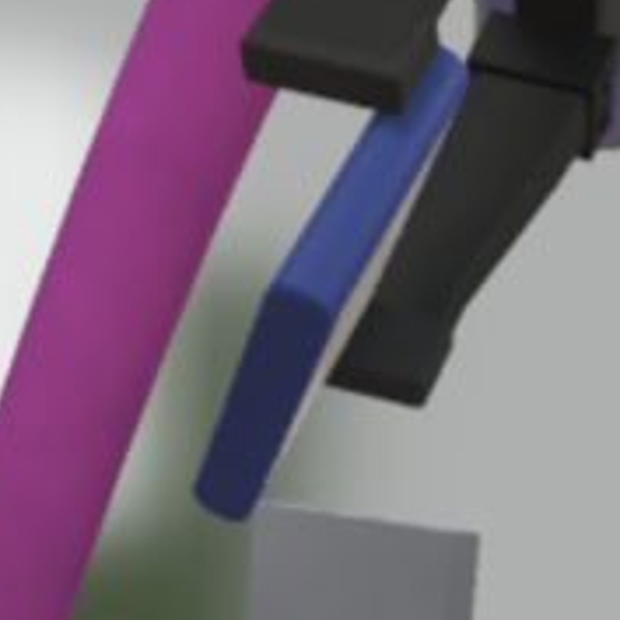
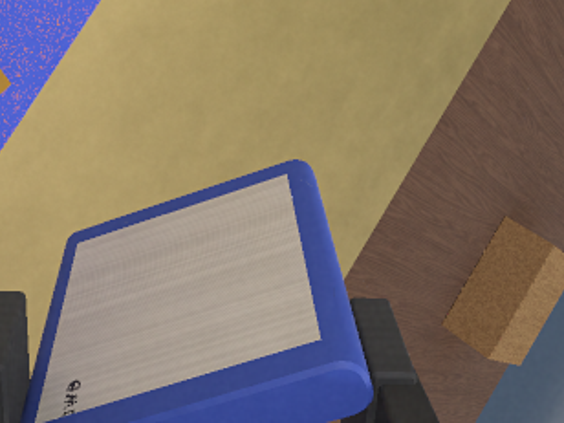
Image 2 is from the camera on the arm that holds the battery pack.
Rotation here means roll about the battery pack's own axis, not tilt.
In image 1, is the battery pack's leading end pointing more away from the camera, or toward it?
Toward
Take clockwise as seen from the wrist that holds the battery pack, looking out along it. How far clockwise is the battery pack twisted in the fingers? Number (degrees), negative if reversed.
-22
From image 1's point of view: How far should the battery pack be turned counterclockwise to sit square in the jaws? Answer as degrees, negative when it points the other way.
22
